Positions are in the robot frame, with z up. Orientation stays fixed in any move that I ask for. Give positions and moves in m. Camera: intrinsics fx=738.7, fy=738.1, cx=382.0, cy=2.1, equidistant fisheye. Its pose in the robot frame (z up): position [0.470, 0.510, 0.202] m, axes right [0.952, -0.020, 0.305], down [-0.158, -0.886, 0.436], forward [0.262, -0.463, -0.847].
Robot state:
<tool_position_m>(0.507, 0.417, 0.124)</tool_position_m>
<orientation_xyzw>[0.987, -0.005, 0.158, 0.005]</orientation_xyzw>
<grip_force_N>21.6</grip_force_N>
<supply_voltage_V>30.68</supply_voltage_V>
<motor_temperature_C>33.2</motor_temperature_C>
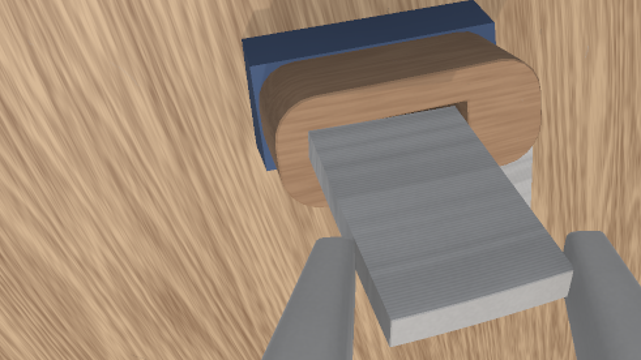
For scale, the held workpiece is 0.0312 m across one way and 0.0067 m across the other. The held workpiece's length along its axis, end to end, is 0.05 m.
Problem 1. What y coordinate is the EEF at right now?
0.417 m

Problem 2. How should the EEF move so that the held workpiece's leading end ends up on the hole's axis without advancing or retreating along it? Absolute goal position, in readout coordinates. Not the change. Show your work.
Now at (0.507, 0.417, 0.124)
Move by (0.006, -0.005, 0.001)
x: 0.507 + 0.006 = 0.513
y: 0.417 - 0.005 = 0.412
z: 0.124 + 0.001 = 0.125
Final answer: (0.513, 0.412, 0.125)
